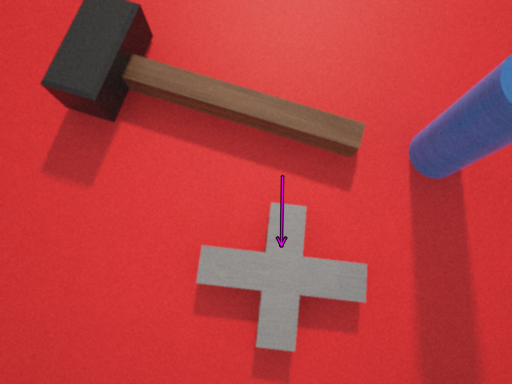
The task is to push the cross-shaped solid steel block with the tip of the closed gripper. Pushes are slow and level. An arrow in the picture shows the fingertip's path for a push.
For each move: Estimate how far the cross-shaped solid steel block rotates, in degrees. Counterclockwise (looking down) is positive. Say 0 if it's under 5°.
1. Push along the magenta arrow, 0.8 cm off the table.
0
